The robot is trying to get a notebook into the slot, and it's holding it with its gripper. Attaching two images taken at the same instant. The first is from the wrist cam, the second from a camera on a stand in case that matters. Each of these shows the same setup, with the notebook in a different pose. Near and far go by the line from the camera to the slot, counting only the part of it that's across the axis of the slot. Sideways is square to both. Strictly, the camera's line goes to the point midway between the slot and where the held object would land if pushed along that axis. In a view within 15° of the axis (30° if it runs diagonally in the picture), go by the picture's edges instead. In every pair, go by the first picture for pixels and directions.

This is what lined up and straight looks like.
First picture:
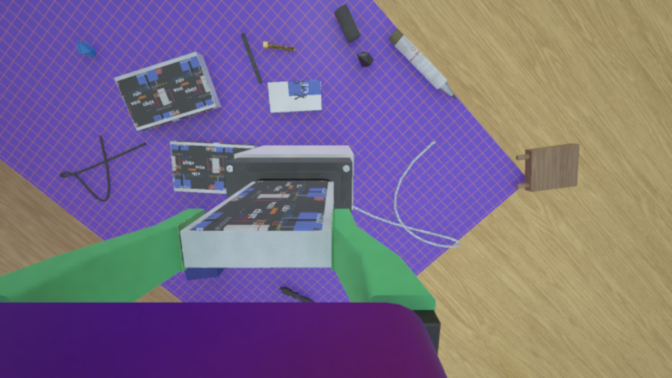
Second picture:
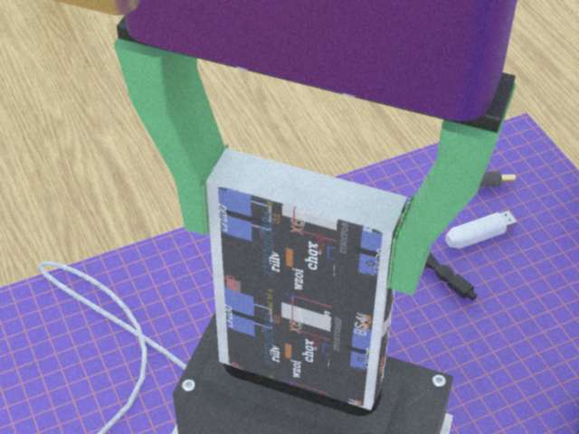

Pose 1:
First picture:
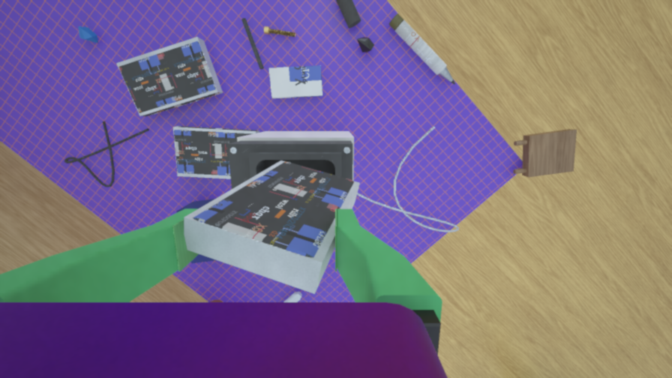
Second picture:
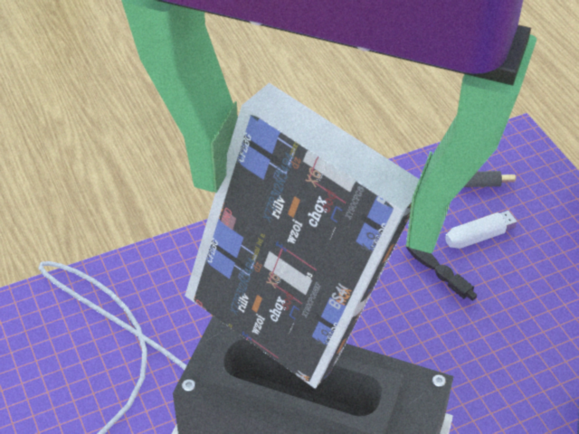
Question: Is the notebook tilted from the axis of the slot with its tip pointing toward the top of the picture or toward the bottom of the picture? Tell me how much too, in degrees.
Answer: Up, 5°
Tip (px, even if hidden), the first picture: (317, 181)

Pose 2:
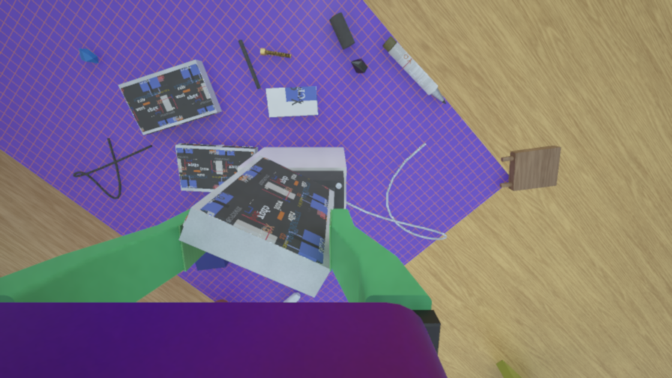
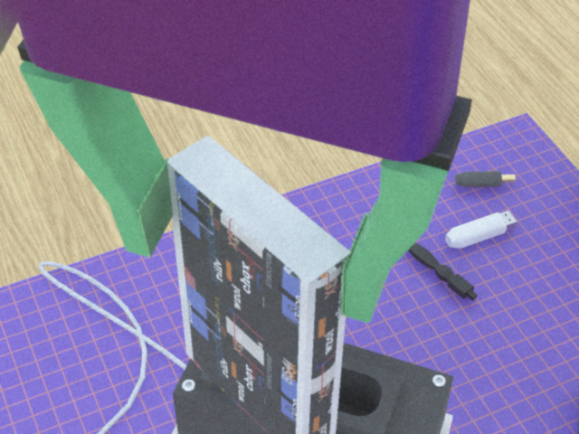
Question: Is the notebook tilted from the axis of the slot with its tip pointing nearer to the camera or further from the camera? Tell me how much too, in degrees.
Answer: 0°
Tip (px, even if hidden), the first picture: (292, 182)
